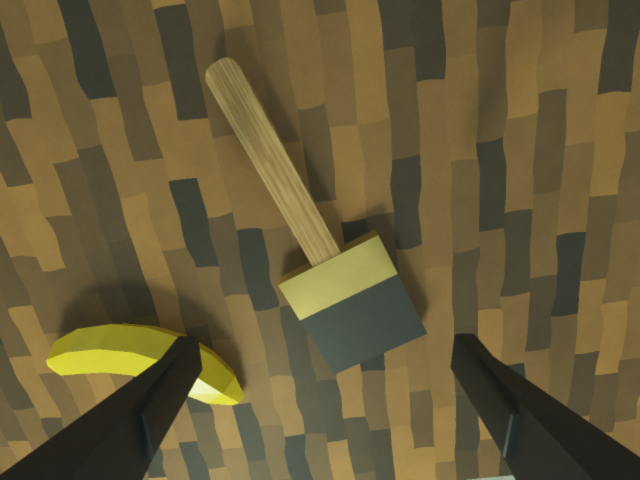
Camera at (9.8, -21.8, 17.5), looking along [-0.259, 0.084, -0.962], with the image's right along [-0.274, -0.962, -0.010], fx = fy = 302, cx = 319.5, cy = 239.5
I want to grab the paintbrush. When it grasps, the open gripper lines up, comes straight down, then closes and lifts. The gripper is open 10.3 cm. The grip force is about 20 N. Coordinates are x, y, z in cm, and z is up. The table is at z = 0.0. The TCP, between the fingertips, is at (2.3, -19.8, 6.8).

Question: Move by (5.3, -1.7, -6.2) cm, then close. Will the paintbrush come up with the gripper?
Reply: Yes.
